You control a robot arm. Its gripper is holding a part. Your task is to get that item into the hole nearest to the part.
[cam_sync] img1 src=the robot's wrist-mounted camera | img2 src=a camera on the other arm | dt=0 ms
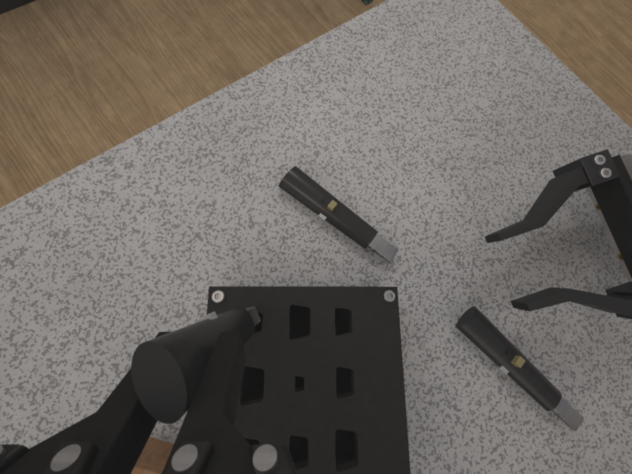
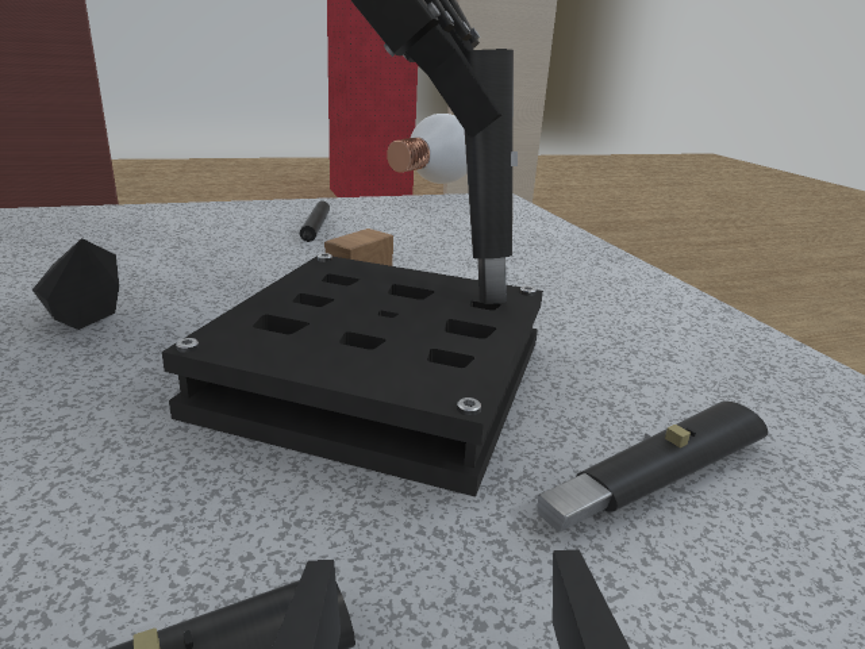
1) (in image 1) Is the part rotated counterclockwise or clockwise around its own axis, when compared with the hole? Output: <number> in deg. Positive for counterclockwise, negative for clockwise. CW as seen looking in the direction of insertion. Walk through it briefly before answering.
Across its tip, its midline runs from [248, 307] to [256, 324]
Matched to the hole, that would run from [253, 306] to [252, 325]
So it's rolled about 26° counterclockwise
Answer: 26
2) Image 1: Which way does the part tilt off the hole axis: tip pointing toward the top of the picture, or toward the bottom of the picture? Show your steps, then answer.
Tip at [252, 315]
50 mm back along its center line: [220, 338]
If it were straight, that would be at [236, 317]
The difference has a component of 21.8 px toward the bottom of the picture
At about 2.88 px/mm, that's 21.8 / 2.88 = 7.6 mm
Its rear end leans asin(7.6 / 50) = 9° that way, so its tip points toward the top of the picture
Answer: up
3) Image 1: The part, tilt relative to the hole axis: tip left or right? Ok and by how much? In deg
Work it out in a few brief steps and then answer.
Tip at [252, 315]
50 mm back along its center line: [220, 338]
If it were straight, that would be at [236, 317]
The difference has a component of 14.9 px left
At about 2.82 px/mm, that's 14.9 / 2.82 = 5.3 mm
Its rear end leans asin(5.3 / 50) = 6° that way, so its tip points right
Answer: 6° right
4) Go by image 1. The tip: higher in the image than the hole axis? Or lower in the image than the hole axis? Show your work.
Tip at [252, 315], hole at [255, 322]
Gap along the axis ≈ 1.5 mm
Pushed straight in, it lands at [253, 315]
Its miss has a component of 6.6 px toward the top of the picture
Scale that way ≈ 1.94 px/mm
Offset = 6.6 / 1.94 = 3.4 mm
Answer: higher
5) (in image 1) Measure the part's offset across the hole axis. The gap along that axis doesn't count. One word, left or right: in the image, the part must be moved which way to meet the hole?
right
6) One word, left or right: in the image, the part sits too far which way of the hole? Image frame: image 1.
left
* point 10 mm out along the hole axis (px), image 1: [253, 323]
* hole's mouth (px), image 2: [484, 305]
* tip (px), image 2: [494, 301]
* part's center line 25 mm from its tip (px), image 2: [492, 237]
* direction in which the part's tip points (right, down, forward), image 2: [0.06, 0.96, 0.28]
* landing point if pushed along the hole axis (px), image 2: [493, 305]
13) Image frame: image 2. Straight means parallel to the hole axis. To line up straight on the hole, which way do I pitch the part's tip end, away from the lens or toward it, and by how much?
Away from the lens, 8°
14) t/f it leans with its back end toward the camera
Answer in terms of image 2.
false
